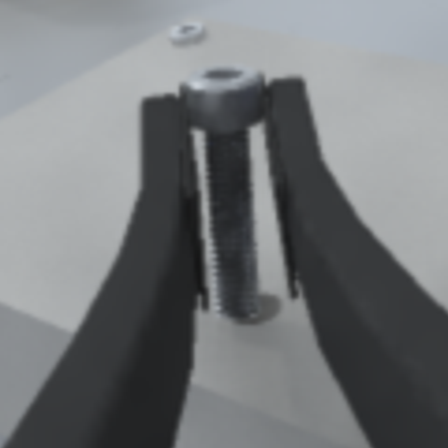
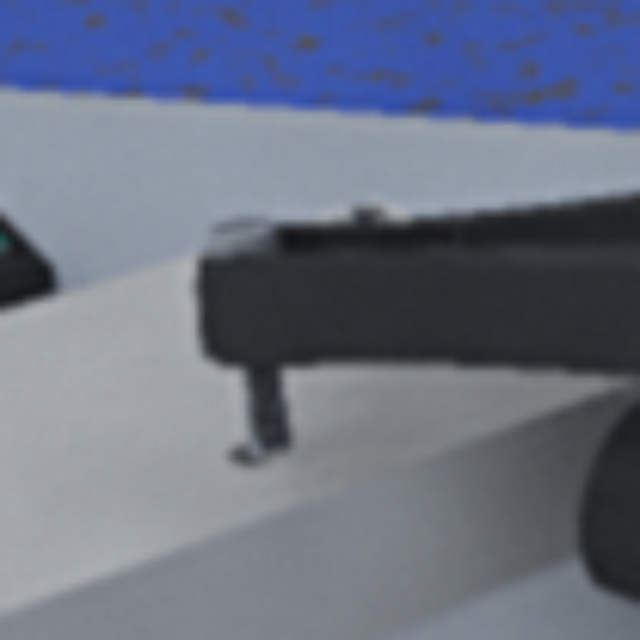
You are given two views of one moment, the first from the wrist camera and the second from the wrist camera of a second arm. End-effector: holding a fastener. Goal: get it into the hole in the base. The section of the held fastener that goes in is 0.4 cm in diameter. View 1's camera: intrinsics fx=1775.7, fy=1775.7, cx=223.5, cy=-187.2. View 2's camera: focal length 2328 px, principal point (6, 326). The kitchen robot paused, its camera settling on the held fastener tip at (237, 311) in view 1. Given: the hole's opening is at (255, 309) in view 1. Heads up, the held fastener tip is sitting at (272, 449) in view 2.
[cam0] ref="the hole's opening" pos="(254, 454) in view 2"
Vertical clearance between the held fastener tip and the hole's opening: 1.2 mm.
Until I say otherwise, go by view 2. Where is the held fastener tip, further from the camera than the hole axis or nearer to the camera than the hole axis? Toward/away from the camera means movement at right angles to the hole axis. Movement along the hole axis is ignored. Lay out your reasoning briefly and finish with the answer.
View 2: tip at (272, 449), hole at (254, 454)
View 1: tip at (237, 311), hole at (255, 309)
Let g be the gap along the axis, d the offset away from view 2's camera, and s the offset to the right in view 2
s ≈ 1.6 mm
In view 2 it looks 0.4 mm out along the axis: 0.9 g + 0.44 d = 0.4
In view 1 it looks -1.5 mm across the axis (right is positive): 1.0 d + 0.08 s = -1.5
Solving: g = 1.2 mm, d = -1.6 mm
Final answer: Nearer

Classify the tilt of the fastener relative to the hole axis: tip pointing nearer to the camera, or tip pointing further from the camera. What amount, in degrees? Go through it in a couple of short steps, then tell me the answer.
If it were straight, the fastener would be seen about 64° from end-on
It's seen about 73° from end-on
Its top leans 73 - 64 = 9° further from the camera, so its tip points nearer to the camera
Final answer: 9° nearer

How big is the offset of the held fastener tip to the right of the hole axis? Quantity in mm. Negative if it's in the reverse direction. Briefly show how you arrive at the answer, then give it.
Tip at (272, 449), hole at (254, 454)
Gap along the axis ≈ 1.2 mm
Pushed straight in, it lands at (273, 461)
Its miss has a component of 18.2 px to the right
Scale that way ≈ 11.22 px/mm
Offset = 18.2 / 11.22 = 1.6 mm
Final answer: +1.6

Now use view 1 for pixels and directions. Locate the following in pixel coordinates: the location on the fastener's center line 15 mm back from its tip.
(226, 139)

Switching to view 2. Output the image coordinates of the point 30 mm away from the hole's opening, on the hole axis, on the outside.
(235, 137)

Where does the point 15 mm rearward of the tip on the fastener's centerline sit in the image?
(249, 286)

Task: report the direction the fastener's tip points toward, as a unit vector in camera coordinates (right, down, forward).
[0.16, 0.96, 0.22]

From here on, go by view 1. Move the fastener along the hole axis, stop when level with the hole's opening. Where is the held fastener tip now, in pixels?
(240, 323)

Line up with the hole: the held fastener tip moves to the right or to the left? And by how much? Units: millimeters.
1.5 mm right

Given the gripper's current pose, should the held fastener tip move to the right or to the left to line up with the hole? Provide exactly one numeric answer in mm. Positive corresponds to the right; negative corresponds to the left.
+1.5
